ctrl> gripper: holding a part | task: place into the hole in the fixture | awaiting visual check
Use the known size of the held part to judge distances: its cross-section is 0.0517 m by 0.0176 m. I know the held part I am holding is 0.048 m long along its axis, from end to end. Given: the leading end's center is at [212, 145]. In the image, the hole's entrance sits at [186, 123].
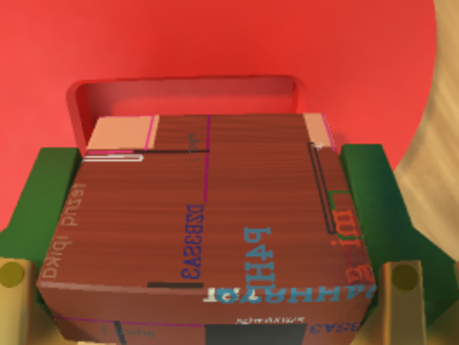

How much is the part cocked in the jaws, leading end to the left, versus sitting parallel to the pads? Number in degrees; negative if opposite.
0

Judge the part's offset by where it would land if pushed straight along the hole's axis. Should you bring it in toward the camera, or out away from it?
Out away from it

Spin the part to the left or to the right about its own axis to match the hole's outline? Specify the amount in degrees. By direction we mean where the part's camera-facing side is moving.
0 degrees

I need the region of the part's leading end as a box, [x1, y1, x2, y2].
[101, 114, 322, 172]

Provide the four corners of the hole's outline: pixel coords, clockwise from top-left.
[70, 87], [301, 82], [294, 158], [86, 160]

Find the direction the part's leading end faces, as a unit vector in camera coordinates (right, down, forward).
[0.09, -0.60, 0.80]

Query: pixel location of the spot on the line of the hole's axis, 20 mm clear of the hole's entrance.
[180, 173]

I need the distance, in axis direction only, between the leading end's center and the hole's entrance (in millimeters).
11.4

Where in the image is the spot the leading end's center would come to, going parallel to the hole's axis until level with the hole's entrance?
[212, 118]
